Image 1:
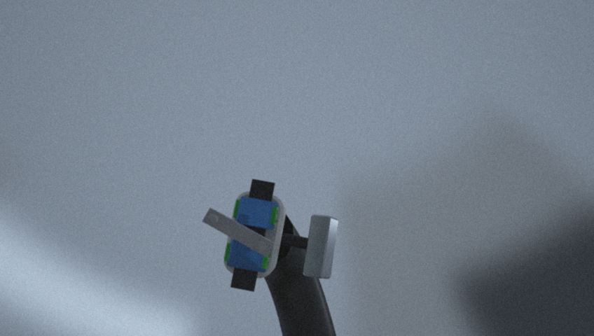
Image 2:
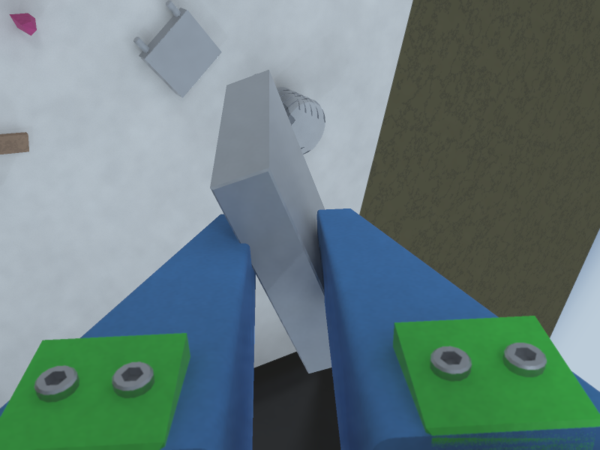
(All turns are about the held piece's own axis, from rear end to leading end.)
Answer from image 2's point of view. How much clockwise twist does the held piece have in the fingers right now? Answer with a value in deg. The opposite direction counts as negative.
-18
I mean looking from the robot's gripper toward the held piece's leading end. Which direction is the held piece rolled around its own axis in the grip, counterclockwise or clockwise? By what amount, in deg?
Counterclockwise, 18 degrees
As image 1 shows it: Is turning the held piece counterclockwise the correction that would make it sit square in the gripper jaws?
Yes
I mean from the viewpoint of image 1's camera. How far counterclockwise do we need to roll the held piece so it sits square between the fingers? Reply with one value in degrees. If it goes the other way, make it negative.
+18
